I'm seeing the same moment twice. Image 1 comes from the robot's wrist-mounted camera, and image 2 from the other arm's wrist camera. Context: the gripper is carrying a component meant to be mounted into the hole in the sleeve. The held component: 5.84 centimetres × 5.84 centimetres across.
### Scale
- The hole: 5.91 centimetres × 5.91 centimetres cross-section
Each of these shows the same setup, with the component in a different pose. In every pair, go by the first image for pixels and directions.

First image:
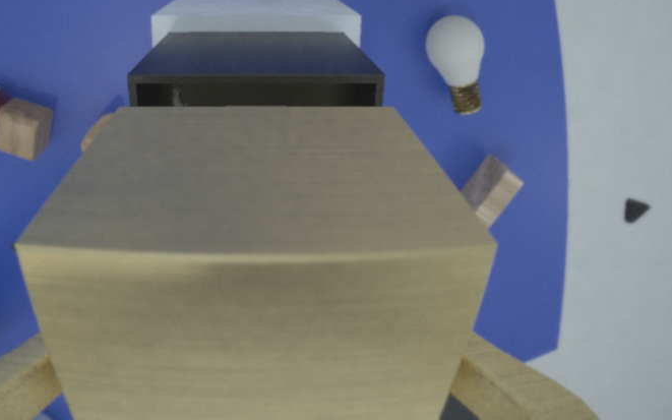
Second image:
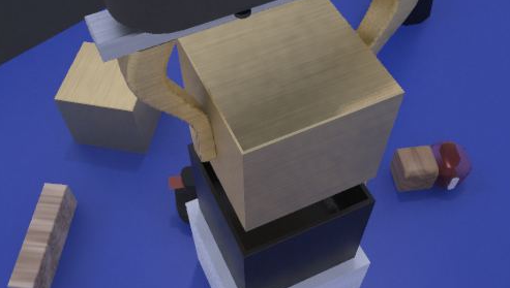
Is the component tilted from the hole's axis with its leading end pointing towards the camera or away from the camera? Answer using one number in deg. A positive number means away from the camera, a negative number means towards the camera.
0
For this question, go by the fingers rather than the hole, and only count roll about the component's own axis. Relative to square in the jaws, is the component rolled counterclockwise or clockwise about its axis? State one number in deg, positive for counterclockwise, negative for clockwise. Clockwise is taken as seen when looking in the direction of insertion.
0
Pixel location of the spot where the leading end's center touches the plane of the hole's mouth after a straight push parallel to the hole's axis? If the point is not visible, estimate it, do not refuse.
(256, 192)
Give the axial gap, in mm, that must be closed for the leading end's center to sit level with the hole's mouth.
16.4 mm

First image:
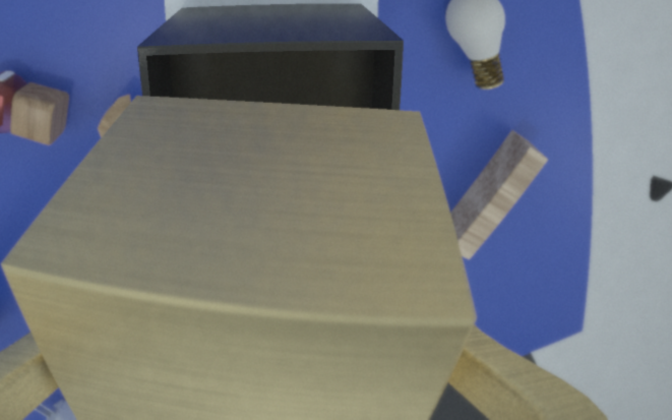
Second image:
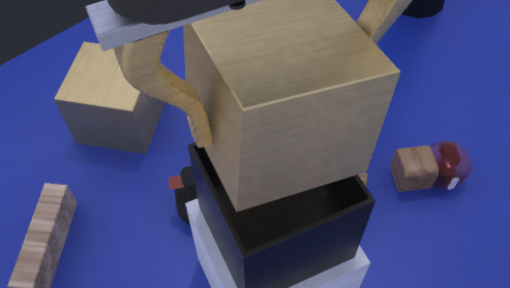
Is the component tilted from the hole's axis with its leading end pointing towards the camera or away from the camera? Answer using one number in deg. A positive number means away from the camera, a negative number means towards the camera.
-6
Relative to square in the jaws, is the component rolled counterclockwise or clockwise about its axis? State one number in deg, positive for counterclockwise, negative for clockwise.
1
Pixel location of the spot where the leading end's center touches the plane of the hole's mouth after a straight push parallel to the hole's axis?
(273, 184)
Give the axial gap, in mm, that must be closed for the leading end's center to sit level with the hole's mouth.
15.6 mm

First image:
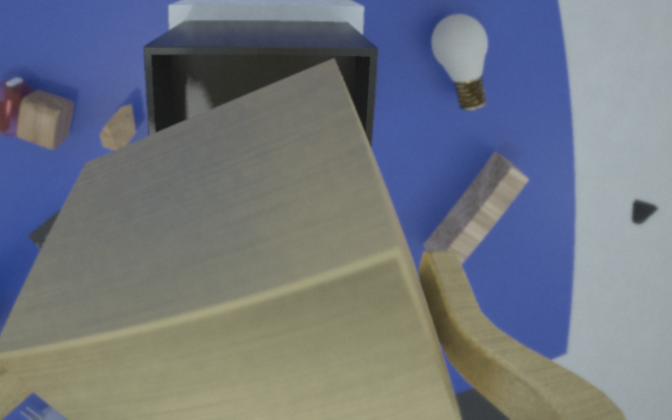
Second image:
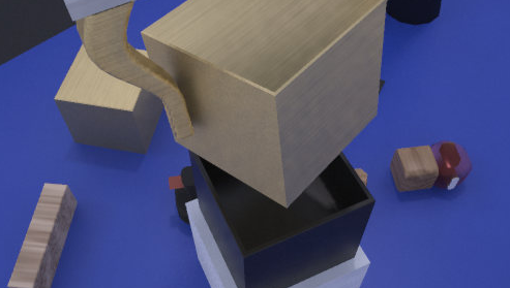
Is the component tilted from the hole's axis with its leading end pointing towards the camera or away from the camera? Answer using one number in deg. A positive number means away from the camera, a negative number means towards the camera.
-10
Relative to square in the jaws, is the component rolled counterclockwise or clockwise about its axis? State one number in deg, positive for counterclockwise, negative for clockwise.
25
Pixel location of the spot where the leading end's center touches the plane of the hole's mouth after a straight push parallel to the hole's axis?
(263, 166)
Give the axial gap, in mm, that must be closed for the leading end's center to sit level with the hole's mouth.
29.0 mm

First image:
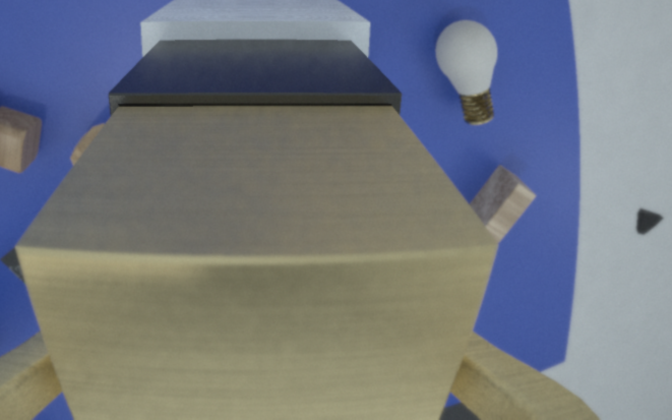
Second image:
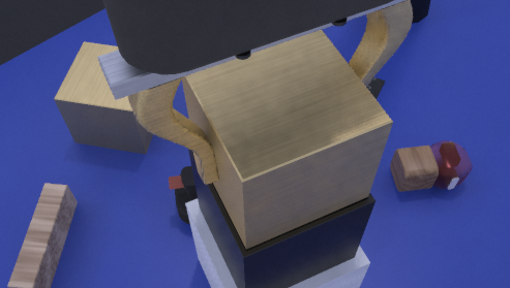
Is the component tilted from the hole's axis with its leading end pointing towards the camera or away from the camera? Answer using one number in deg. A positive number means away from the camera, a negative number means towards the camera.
0
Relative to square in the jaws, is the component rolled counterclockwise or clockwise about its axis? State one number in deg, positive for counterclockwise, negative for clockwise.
0
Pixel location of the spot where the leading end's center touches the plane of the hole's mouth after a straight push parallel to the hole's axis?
(255, 223)
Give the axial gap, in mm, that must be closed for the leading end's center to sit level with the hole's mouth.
0.4 mm
